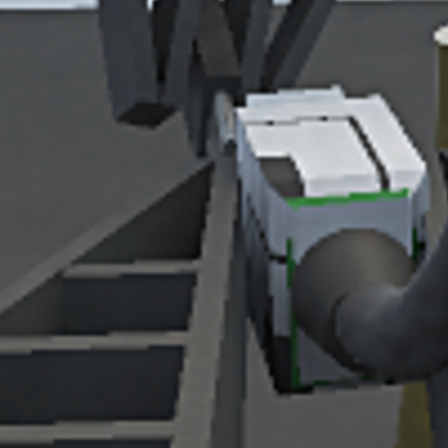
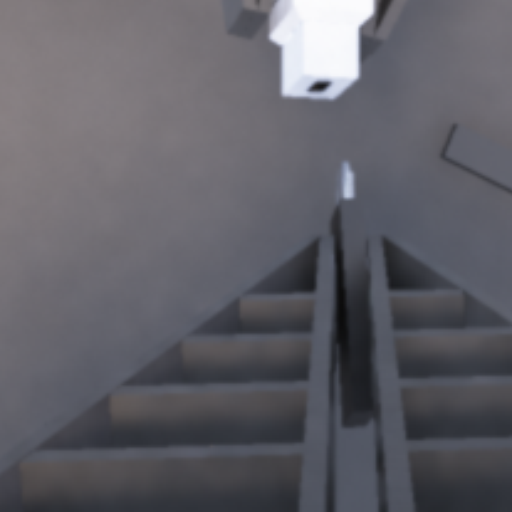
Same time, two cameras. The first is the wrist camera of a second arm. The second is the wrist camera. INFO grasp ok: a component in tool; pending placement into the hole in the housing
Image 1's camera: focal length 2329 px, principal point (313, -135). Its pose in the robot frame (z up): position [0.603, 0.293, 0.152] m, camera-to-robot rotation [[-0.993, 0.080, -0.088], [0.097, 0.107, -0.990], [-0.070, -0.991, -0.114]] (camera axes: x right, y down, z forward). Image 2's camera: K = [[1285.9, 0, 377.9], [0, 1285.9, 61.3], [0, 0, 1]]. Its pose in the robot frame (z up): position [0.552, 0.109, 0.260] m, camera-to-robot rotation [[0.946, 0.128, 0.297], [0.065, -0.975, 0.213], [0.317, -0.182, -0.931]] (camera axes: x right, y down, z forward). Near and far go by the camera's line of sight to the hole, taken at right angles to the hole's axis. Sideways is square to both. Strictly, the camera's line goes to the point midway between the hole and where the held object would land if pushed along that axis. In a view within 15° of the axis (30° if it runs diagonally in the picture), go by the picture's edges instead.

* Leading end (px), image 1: (228, 160)
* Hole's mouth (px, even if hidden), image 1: (295, 163)
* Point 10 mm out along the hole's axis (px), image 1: (275, 121)
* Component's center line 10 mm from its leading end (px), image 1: (211, 95)
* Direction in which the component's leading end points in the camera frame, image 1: [0.16, 0.38, -0.91]
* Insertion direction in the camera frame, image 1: [0.15, 0.18, -0.97]
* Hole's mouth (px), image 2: (319, 86)
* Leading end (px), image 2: (343, 167)
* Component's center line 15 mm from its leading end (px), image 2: (351, 288)
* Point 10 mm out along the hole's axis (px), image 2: (318, 169)
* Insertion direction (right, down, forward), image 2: [-0.01, -0.96, 0.27]
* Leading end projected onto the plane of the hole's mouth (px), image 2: (343, 93)
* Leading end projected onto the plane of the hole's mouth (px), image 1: (244, 201)
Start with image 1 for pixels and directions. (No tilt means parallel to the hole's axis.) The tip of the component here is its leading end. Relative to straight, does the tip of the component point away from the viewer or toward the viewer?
away
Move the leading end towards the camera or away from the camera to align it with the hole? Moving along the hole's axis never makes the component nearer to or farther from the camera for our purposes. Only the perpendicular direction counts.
Towards
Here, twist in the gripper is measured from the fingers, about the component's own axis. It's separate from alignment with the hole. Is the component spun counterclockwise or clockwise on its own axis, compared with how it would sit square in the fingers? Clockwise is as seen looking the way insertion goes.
Clockwise
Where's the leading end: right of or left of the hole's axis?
Left
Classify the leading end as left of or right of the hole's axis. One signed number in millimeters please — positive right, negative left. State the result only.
-4.2
